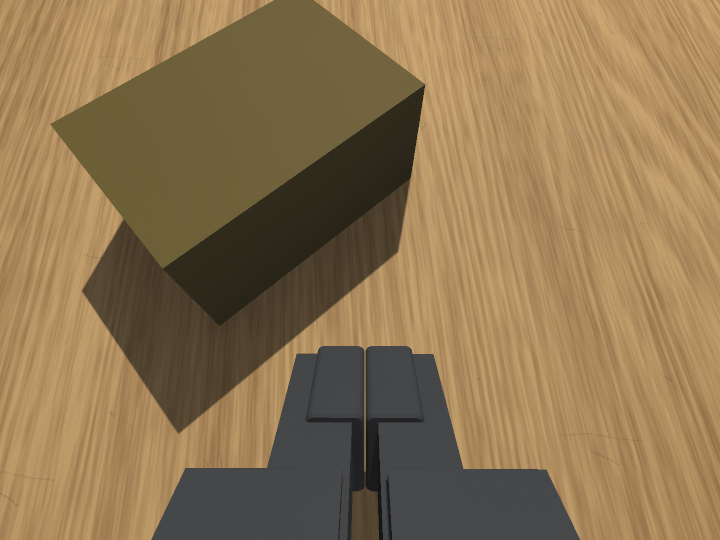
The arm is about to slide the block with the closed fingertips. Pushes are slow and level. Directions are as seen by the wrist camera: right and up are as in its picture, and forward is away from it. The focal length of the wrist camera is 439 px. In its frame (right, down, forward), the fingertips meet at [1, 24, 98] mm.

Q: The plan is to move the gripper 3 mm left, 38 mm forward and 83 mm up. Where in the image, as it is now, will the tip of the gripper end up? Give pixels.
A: [354, 82]

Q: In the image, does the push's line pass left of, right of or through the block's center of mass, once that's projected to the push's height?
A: Right of it

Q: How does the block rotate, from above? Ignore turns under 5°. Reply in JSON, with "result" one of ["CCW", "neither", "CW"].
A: {"result": "CCW"}

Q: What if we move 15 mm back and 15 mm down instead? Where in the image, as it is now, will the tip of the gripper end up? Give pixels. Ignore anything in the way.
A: [365, 478]

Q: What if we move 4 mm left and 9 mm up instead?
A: [348, 340]

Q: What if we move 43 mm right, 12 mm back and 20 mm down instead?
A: [583, 496]

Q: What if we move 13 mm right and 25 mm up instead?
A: [421, 265]

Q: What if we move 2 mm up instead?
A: [365, 368]

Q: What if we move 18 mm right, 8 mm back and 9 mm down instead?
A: [453, 431]
